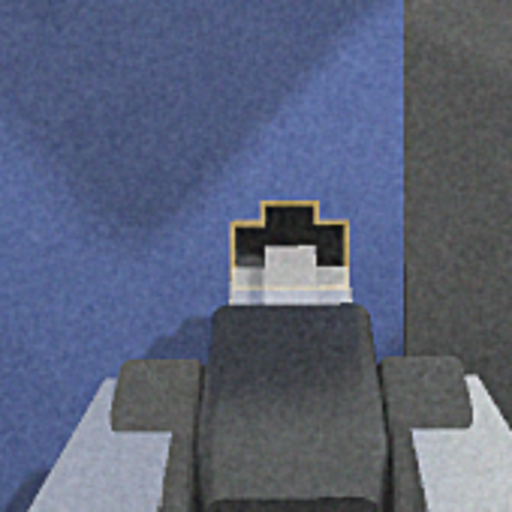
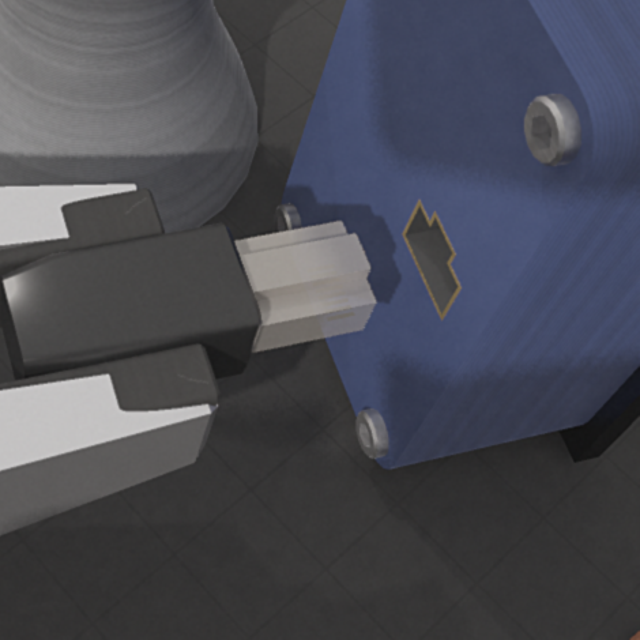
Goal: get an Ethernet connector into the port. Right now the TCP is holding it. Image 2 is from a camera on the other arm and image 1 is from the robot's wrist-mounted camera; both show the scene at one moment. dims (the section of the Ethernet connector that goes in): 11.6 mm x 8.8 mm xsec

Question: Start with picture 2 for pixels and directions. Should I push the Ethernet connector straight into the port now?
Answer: Yes. It's lined up and straight, so push it straight in.
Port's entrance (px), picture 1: [290, 255]
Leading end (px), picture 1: [290, 297]
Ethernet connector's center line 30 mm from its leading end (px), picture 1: [292, 475]
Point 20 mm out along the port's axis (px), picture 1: [291, 347]
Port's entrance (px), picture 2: [430, 259]
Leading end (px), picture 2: [354, 274]
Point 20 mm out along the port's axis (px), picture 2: [276, 290]
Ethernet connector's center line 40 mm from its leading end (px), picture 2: [29, 339]
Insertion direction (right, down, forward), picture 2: [0.97, -0.18, 0.19]
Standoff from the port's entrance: 10.1 mm
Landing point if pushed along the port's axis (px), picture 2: [430, 259]
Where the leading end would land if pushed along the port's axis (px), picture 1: [290, 254]
